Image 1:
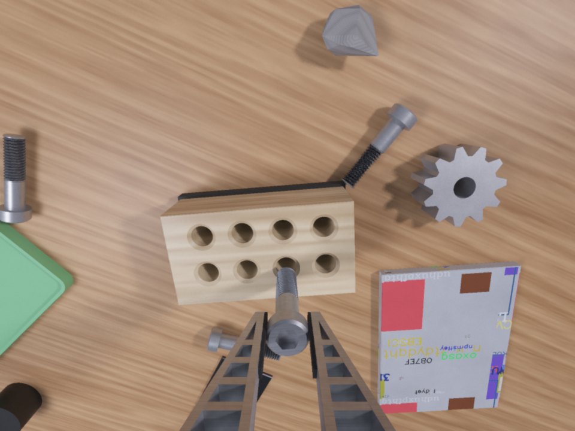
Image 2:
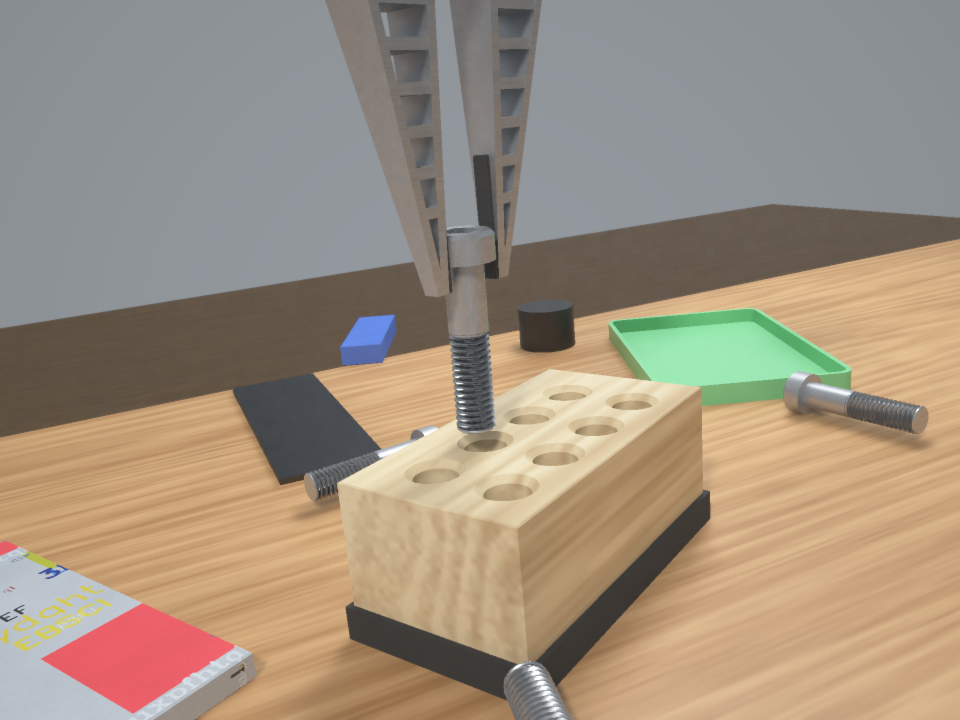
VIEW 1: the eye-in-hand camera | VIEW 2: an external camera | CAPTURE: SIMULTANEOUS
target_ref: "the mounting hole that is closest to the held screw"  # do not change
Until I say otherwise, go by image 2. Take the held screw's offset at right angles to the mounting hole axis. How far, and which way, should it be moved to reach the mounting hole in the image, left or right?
2.3 mm right

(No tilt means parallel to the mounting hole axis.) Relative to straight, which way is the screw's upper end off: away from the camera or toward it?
Its upper end is off toward the camera.

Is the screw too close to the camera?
No.
